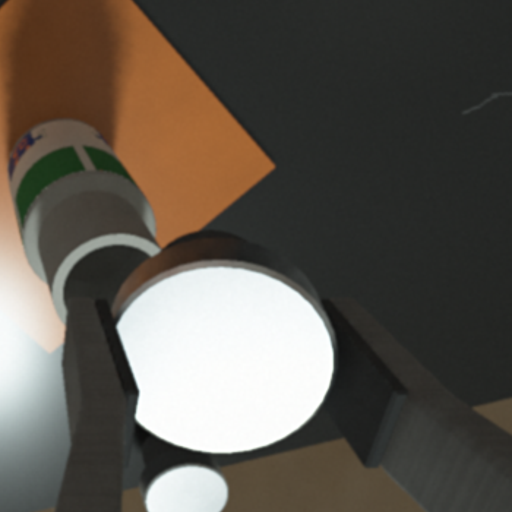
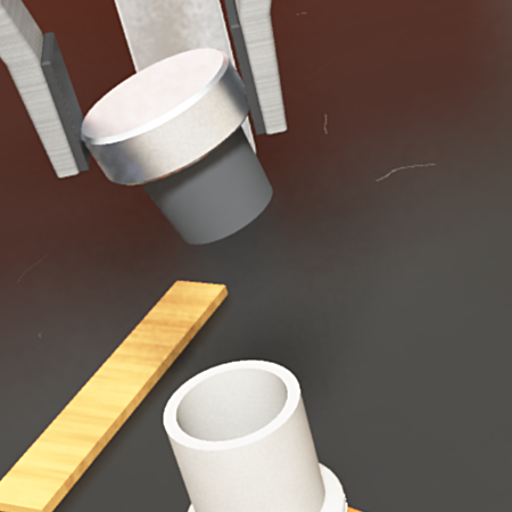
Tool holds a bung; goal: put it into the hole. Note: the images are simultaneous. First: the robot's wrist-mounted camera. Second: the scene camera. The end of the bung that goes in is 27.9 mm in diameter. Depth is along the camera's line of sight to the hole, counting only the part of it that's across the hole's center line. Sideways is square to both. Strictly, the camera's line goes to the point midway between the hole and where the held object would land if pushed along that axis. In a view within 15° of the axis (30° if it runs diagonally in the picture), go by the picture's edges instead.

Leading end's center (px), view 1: [207, 284]
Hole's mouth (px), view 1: [113, 290]
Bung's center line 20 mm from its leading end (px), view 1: [211, 325]
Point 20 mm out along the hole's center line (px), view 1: [128, 325]
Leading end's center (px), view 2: [226, 211]
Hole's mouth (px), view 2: [232, 403]
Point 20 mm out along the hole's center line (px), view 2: [213, 341]
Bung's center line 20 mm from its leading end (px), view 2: [186, 146]
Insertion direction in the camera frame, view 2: [0.11, 0.81, 0.57]
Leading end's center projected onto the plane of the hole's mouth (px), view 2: [262, 343]
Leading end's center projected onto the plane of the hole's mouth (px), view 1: [158, 215]

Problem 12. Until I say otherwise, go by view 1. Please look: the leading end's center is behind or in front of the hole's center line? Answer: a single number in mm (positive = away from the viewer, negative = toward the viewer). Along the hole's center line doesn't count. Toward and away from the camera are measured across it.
-14.3

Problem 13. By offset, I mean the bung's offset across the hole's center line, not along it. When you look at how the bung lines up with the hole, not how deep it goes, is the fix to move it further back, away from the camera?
Yes

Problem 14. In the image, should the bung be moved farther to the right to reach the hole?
No

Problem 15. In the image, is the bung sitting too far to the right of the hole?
Yes

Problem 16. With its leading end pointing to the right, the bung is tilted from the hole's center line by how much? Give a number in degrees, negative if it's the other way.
12

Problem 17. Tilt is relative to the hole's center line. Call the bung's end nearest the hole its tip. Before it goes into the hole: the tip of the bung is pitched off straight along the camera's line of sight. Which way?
Away from the lens
